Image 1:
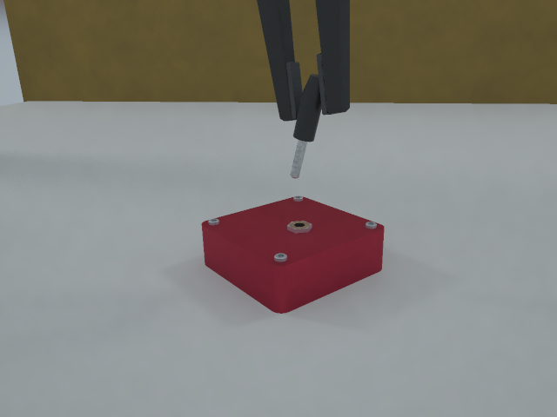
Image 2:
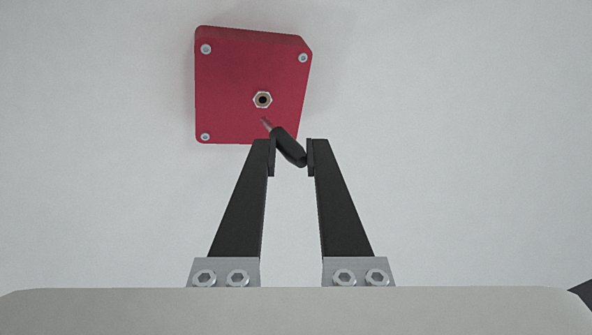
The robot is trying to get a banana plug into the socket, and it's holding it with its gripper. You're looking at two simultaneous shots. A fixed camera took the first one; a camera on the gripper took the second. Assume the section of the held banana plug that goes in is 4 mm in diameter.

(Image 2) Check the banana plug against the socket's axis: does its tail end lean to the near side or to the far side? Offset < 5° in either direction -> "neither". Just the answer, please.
neither
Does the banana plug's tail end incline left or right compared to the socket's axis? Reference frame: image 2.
Right
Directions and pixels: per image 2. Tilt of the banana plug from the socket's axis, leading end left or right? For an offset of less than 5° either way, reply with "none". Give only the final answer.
Left
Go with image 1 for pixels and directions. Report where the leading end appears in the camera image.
(294, 177)
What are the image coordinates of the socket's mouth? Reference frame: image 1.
(299, 225)
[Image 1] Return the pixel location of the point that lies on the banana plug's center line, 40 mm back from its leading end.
(315, 85)
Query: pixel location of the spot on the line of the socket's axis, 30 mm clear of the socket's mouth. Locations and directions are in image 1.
(298, 158)
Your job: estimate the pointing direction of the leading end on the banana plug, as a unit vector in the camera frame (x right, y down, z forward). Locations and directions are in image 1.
[-0.19, 0.88, 0.44]
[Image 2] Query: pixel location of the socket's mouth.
(262, 99)
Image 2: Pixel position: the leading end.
(263, 119)
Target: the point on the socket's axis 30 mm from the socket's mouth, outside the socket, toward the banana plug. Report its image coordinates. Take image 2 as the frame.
(271, 127)
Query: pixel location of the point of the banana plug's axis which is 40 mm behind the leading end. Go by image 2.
(298, 157)
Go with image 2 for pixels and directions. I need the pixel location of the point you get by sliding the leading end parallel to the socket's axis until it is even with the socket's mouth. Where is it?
(257, 100)
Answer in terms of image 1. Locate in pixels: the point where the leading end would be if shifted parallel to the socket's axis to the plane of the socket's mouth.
(294, 223)
